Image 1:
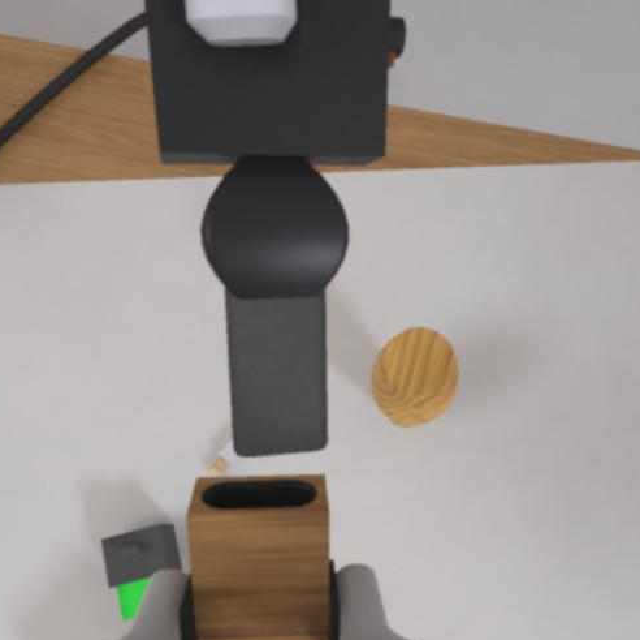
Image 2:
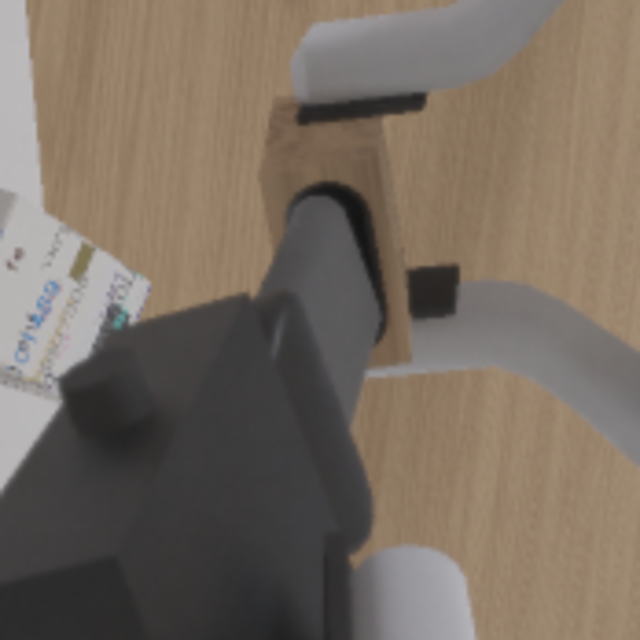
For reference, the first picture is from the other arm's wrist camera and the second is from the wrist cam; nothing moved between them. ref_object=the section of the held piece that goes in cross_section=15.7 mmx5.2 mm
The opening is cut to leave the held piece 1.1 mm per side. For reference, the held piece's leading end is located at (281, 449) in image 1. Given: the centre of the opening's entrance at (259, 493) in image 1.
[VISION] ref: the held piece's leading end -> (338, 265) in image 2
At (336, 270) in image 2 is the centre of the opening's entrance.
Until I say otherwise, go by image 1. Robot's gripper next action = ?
Swing the held piece's tail end 8° toward the viewer, pivoting on its tip. Turn it 10° clockwise, as seen from its tail end. Shift the held piece 3.8 mm to the left and 1.0 mm away from the viewer. Then slide it straight in.
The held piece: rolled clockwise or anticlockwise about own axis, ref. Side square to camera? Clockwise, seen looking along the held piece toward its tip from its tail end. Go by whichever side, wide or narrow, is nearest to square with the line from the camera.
anticlockwise
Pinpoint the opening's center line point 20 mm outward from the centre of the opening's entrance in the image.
(255, 383)
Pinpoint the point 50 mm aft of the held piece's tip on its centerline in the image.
(270, 119)
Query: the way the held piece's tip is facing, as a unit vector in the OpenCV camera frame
[0.02, 0.97, 0.24]
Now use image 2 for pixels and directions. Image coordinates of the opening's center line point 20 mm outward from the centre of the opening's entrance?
(333, 349)
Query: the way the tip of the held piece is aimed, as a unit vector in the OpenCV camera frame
[0.15, -0.27, 0.95]
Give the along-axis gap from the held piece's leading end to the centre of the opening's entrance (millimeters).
8.7 mm
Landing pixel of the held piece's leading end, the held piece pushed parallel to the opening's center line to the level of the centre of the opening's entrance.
(339, 234)
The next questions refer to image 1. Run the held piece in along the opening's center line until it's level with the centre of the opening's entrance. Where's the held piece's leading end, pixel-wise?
(282, 495)
